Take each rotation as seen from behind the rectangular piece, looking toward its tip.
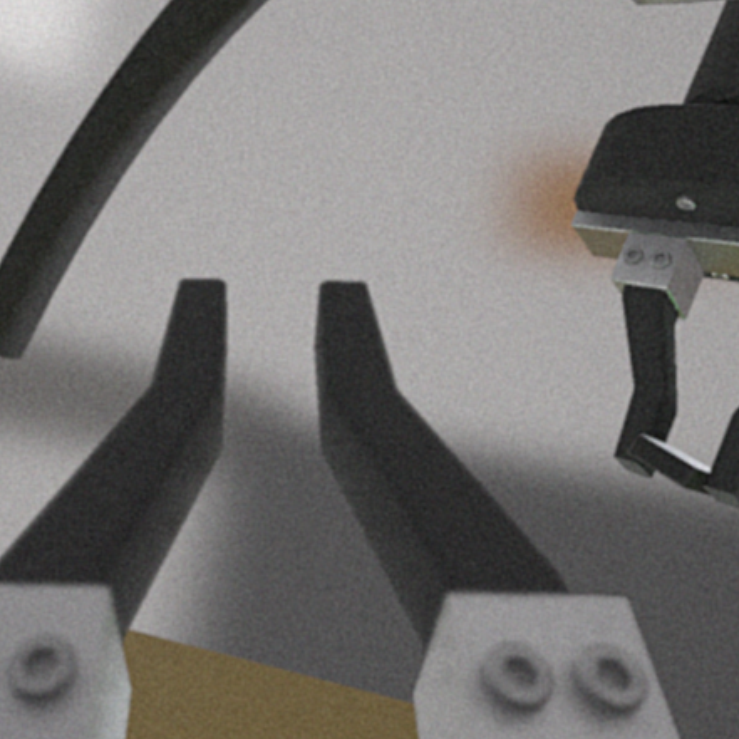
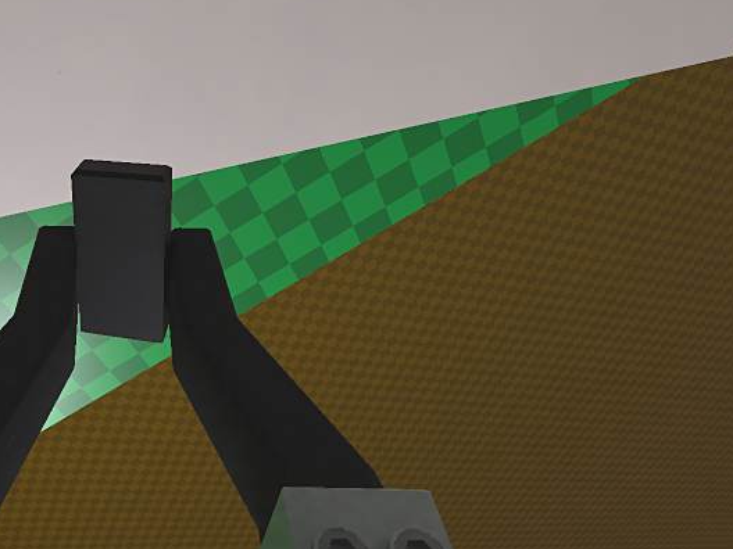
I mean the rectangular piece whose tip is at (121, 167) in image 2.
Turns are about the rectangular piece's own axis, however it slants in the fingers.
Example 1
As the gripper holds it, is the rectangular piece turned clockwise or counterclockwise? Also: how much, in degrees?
15° counterclockwise
